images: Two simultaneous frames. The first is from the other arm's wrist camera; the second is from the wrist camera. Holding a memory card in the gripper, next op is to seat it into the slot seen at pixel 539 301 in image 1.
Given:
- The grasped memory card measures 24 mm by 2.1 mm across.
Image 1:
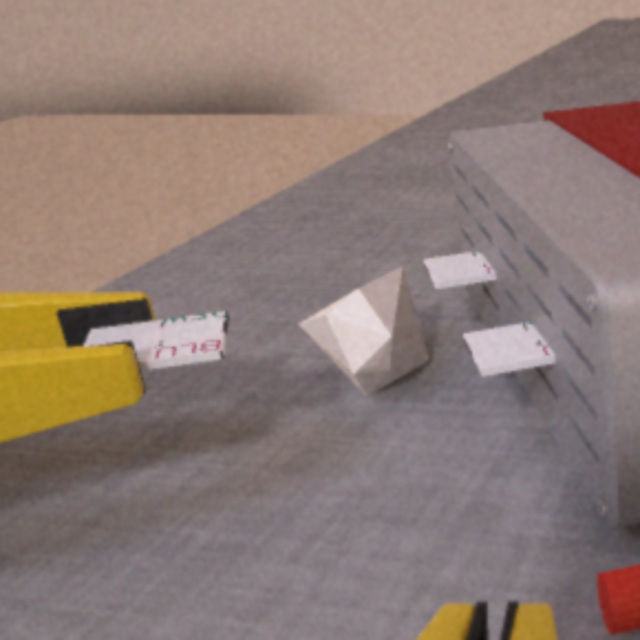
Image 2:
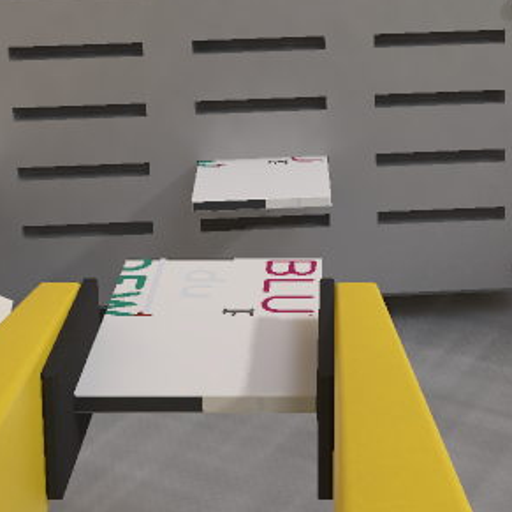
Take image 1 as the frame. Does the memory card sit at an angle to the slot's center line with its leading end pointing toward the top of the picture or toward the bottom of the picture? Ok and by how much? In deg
Down, 1 degree
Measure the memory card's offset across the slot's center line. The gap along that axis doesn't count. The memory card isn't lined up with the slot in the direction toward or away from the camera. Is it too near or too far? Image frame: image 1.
Too far
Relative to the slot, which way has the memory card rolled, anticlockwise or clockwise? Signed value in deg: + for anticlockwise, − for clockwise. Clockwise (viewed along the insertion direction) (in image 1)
-1
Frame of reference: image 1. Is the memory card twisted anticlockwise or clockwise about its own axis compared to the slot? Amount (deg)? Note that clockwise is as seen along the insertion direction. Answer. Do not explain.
Clockwise, 1 degree
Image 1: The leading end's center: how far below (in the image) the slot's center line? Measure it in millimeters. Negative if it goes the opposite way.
-5
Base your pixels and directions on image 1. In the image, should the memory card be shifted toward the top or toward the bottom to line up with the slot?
Toward the bottom
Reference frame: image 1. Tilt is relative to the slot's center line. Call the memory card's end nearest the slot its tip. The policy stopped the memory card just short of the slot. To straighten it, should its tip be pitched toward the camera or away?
Its tip should be pitched away from the camera.
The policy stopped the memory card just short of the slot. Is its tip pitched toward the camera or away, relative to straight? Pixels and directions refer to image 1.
Its tip is pitched toward the camera.
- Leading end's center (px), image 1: (225, 333)
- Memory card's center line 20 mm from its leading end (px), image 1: (137, 346)
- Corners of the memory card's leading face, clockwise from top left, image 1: (227, 311), (229, 318), (224, 358), (222, 350)
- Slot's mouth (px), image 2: (260, 105)
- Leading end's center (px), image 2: (224, 265)
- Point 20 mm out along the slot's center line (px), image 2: (259, 141)
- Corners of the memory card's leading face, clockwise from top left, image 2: (127, 257), (321, 257), (321, 273), (127, 273)
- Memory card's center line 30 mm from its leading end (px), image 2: (198, 393)
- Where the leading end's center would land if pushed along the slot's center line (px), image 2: (243, 84)
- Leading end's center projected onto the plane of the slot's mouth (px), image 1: (535, 283)
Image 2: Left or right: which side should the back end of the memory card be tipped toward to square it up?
Right
